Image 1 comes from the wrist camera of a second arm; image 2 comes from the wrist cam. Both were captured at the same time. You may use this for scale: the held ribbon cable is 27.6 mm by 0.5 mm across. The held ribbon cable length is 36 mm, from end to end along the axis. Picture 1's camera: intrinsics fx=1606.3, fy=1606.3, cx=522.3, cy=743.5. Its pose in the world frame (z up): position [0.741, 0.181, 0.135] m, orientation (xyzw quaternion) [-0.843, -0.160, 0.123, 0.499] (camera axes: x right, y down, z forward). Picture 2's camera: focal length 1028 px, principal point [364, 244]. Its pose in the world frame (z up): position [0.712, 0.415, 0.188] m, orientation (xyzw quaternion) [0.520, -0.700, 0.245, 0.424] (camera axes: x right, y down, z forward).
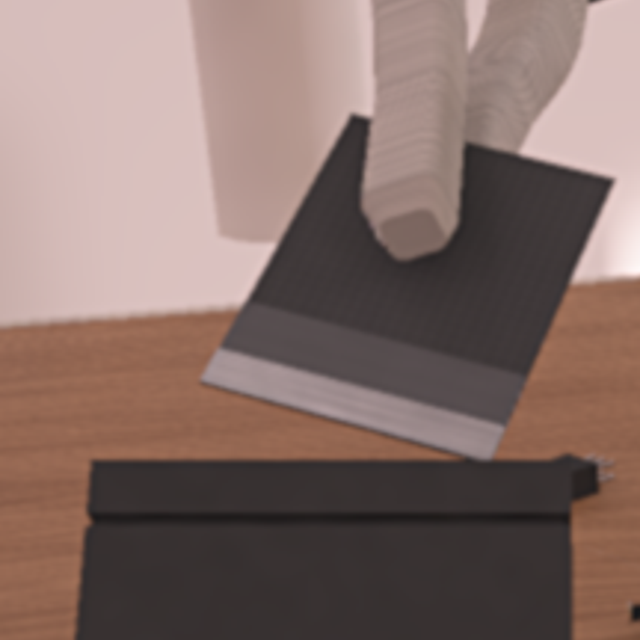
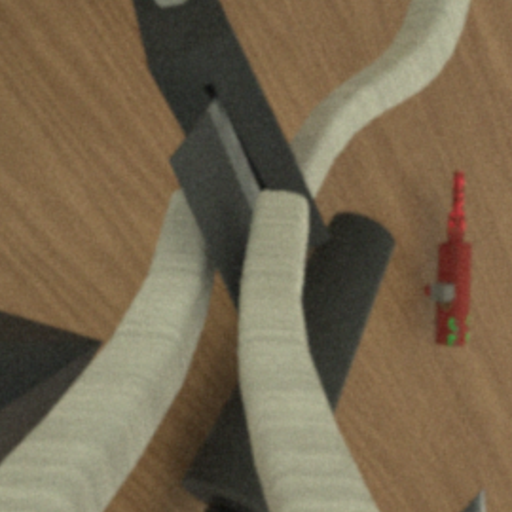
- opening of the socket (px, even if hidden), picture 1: [339, 493]
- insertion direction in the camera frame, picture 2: [-0.26, -0.53, 0.80]

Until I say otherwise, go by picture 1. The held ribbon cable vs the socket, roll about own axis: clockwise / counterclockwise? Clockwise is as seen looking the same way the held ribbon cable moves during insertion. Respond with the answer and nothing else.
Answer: clockwise

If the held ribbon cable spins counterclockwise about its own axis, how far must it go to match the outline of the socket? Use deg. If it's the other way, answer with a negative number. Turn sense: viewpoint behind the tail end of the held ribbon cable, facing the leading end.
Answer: 2
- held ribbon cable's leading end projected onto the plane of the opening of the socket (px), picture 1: [340, 494]
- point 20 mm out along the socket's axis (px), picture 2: [272, 229]
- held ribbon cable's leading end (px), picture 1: [343, 422]
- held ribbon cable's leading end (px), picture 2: [254, 183]
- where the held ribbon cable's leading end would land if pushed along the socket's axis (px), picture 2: [246, 161]

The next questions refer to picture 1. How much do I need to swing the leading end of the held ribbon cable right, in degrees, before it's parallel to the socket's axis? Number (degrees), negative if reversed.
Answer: 20

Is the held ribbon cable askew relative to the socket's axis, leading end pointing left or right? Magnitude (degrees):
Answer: 20 degrees left

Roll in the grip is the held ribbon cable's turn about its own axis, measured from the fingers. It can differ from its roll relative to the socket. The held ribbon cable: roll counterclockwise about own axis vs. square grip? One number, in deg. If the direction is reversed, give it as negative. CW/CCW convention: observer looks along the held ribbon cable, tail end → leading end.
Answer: 23
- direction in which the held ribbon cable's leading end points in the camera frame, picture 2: [0.01, -0.33, 0.95]
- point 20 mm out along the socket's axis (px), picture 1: [347, 294]
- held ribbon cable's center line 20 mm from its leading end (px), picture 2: [237, 225]

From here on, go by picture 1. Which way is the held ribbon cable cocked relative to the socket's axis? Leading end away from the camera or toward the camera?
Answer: toward
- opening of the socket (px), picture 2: [247, 161]
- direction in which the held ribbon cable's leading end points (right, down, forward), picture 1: [-0.33, 0.84, -0.44]
